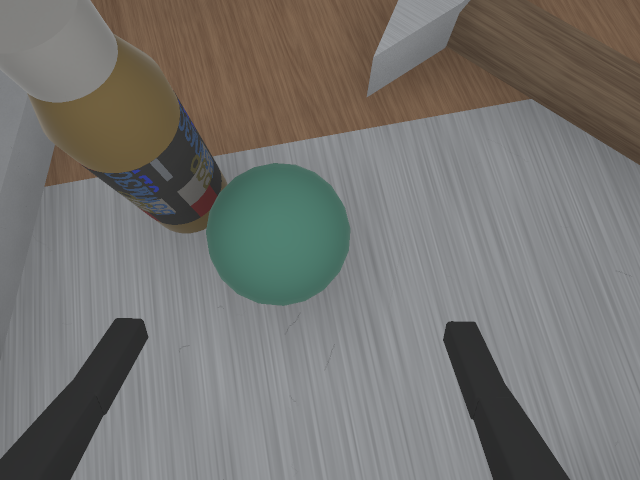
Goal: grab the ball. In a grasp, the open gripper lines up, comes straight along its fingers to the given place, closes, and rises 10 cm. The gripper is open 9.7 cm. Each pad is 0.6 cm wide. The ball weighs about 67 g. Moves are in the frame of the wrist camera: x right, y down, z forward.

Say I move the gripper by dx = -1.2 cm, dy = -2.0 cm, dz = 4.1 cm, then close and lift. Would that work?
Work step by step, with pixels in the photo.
Open fingertips: (161, 260) and (386, 261)
Their height above the table: 2.5 cm
Way in: clear.
The fingers overlap it by 2.4 cm from their tips.
Width at the pads: 5.5 cm
Once gripped, the pads press on it about 20° from head-on.
Weight: about 67 g
Center of mass: (279, 234)
The pads can hold that.
Answer: Yes
